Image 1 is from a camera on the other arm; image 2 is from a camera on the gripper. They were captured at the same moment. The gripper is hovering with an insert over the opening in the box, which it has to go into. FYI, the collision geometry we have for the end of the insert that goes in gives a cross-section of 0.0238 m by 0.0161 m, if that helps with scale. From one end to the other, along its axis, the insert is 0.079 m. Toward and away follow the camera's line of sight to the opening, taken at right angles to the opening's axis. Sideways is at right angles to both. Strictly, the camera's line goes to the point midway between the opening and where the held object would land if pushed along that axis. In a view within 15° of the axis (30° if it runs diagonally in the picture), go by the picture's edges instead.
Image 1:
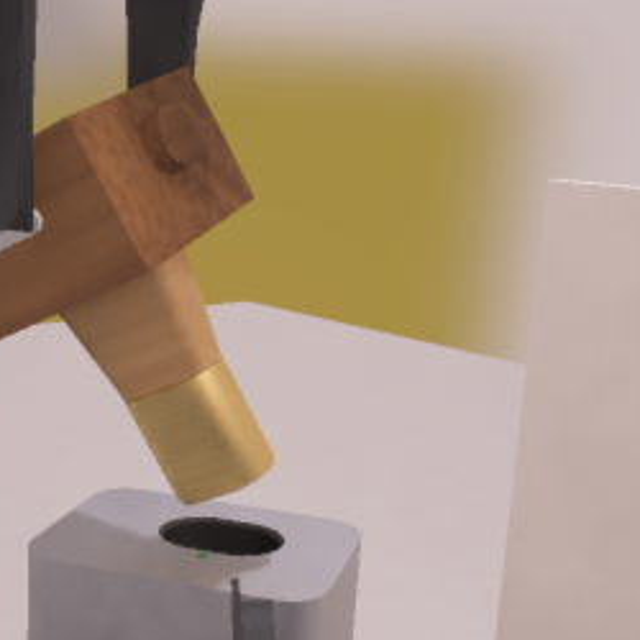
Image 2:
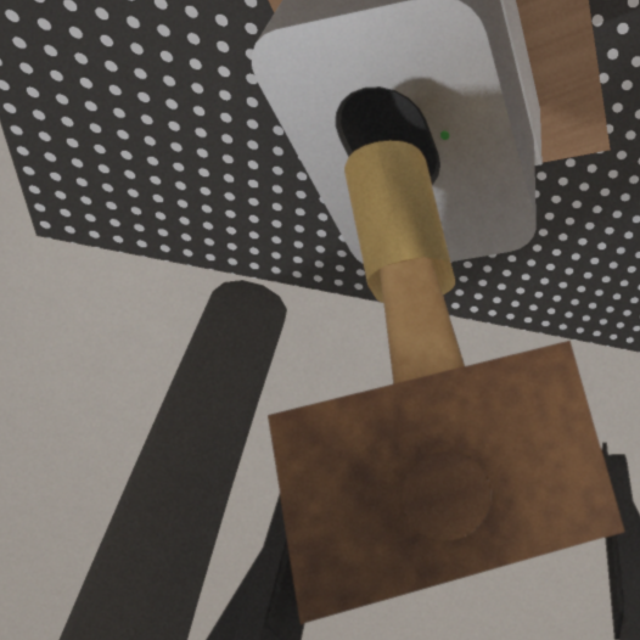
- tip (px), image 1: (228, 481)
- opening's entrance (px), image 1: (221, 535)
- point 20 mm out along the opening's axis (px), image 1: (226, 446)
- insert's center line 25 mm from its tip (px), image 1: (172, 378)
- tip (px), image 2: (388, 172)
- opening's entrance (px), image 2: (389, 145)
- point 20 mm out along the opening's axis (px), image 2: (375, 199)
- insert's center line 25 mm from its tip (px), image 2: (413, 283)
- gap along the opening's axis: 13 mm
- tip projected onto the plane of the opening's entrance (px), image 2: (396, 138)
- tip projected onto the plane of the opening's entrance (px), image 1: (224, 540)
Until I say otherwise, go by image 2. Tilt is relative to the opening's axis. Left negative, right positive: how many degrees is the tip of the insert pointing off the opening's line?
-22.4°
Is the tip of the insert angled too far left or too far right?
Too far left
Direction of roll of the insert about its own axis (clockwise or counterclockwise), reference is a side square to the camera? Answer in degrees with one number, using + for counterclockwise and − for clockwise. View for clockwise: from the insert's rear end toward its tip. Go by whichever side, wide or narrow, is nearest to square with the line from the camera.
4.1
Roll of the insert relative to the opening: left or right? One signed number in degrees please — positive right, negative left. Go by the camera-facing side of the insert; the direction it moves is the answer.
9.8
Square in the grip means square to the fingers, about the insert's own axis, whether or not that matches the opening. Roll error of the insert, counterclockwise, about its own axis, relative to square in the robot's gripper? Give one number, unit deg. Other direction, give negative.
-3.2
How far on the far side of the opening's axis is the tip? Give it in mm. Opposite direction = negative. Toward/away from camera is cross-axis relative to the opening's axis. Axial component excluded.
-2
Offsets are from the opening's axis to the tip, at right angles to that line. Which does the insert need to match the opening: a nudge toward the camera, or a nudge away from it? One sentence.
It needs a nudge away from the camera.
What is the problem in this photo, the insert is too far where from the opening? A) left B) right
B
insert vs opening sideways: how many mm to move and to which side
1 mm, left
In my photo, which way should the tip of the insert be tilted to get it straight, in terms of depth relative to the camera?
Away from the camera
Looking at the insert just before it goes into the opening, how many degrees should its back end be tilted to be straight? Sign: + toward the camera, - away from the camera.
+20.9°
